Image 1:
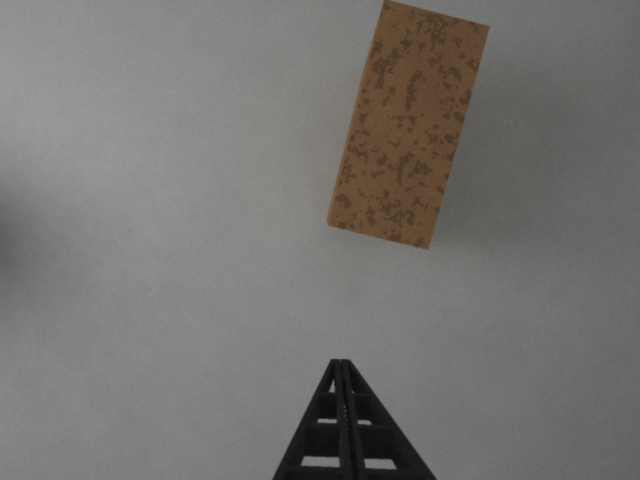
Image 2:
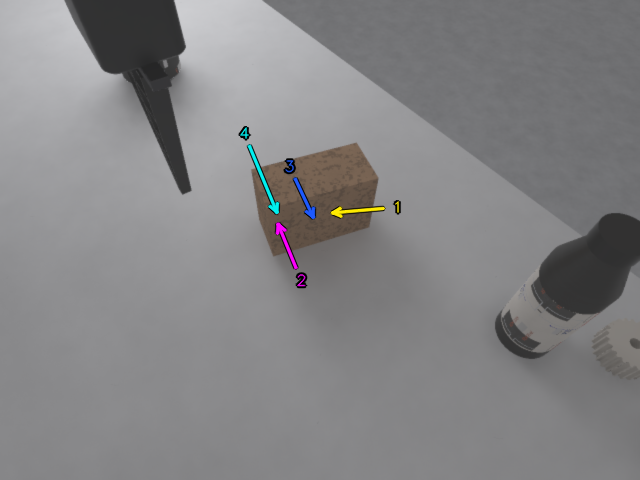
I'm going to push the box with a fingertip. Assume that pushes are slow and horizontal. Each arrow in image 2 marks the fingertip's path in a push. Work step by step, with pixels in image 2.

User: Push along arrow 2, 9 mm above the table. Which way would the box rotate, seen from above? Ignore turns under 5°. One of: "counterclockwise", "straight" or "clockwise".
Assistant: Center of mass: (314, 200)
Path: (295, 267) to (278, 224)
Looking along the push, its line passes 35 mm left of the center of mass.
Pushing on the left turns it clockwise.
Answer: clockwise
